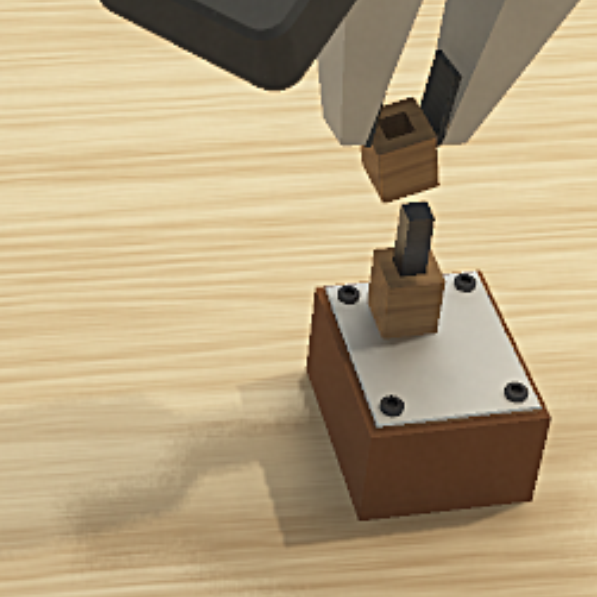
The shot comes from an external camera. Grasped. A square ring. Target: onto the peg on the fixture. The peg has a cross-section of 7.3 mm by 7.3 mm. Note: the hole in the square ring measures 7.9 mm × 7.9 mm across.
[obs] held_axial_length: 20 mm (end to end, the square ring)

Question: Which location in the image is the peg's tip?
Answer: [417, 210]
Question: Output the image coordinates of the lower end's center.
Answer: [400, 175]
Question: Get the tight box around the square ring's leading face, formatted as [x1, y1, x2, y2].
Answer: [361, 145, 440, 205]
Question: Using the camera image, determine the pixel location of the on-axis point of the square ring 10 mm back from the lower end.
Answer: [398, 150]
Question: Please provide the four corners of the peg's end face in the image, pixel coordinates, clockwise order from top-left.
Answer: [400, 203], [426, 200], [435, 218], [408, 221]
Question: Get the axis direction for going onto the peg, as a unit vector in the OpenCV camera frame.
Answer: [0.00, 0.80, 0.60]
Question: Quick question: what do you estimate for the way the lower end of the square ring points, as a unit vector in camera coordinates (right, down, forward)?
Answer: [0.19, 0.70, 0.69]
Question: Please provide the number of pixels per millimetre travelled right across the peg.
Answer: 3.8
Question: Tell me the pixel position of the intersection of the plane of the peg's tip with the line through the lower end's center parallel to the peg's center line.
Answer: [396, 202]
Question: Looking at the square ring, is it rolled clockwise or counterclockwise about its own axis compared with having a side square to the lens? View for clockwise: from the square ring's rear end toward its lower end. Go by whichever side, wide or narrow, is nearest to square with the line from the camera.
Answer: counterclockwise
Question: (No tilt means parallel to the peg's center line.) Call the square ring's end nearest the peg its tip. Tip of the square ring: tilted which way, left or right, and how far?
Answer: 9° to the right
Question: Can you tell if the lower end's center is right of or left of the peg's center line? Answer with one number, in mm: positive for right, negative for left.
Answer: -6
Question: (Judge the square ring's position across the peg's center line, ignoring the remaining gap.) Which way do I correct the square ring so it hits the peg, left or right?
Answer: right
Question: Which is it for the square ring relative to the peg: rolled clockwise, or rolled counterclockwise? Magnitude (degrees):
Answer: 5 deg counterclockwise
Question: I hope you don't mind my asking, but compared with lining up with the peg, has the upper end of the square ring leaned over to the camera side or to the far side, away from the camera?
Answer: Camera side
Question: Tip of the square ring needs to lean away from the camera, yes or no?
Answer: No
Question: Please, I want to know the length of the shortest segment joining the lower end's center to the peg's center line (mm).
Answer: 6
